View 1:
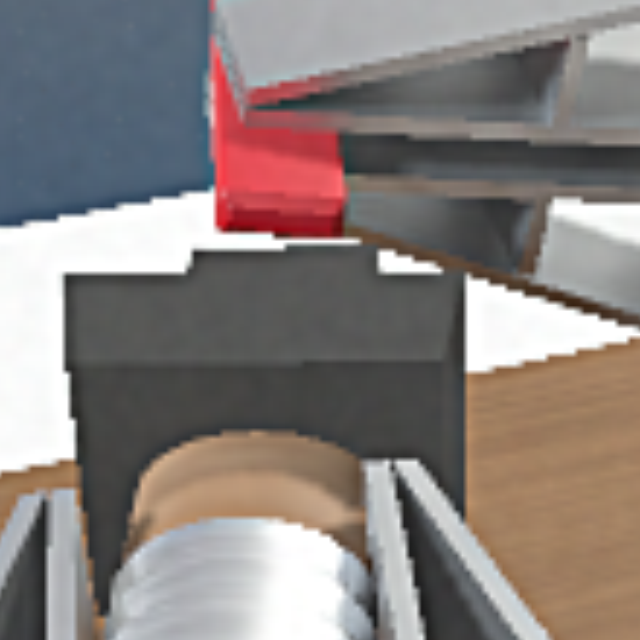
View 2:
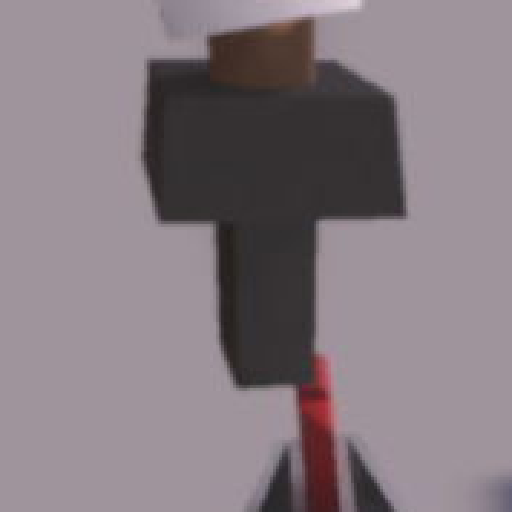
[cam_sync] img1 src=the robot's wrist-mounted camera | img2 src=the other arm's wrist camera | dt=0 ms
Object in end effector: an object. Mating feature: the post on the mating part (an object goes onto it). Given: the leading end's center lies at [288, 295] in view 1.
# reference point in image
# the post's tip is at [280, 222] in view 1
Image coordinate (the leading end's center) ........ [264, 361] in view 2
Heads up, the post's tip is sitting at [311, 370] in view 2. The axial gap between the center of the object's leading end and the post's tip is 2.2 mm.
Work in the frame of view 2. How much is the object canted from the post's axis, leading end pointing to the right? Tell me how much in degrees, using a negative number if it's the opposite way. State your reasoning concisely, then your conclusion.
Leading end at [264, 361]
30 mm back along its center line: [261, 57]
If it were straight, that would be at [228, 65]
The difference has a component of 32.7 px to the right
At about 10.97 px/mm, that's 32.7 / 10.97 = 3.0 mm
Its back end leans asin(3.0 / 30) = 6° that way, so its leading end points to the left
Answer: -6

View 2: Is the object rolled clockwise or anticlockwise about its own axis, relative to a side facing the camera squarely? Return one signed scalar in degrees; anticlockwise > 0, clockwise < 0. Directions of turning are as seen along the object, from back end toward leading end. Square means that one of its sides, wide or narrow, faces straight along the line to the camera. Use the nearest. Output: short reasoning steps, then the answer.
Across its leading end, its midline runs from [226, 364] to [302, 359]
Square to the camera, that would run from [225, 361] to [303, 361]
So it's rolled about 9° anticlockwise
Answer: 9

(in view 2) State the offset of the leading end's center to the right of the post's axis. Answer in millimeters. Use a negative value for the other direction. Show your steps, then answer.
Leading end at [264, 361], post at [311, 370]
Gap along the axis ≈ 2.2 mm
Pushed straight on, it lands at [266, 379]
Its miss has a component of 45.1 px to the left
Scale that way ≈ 9.02 px/mm
Offset = 45.1 / 9.02 = 5.0 mm
Answer: -5.0

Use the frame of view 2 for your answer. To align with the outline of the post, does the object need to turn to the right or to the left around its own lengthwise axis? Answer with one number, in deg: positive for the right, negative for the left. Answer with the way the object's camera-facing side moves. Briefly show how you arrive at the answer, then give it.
Across its leading end, its midline runs from [226, 364] to [302, 359]
Matched to the post, that would run from [225, 361] to [303, 362]
So it's rolled about 9° to the right
Answer: -9

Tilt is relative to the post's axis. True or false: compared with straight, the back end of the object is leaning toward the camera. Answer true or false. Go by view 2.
false

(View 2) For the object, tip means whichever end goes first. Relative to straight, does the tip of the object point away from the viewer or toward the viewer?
toward
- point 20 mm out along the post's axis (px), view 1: [289, 377]
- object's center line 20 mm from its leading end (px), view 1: [269, 429]
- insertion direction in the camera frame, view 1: [-0.03, -0.68, 0.73]
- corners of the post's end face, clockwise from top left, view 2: [299, 353], [319, 352], [323, 388], [302, 390]
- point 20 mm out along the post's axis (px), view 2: [295, 191]
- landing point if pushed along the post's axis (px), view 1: [287, 279]

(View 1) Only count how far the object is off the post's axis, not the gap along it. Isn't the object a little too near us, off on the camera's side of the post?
No

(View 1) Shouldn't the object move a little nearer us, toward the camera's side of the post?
Yes

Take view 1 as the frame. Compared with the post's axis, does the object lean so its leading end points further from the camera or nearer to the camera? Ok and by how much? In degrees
further, 6 deg
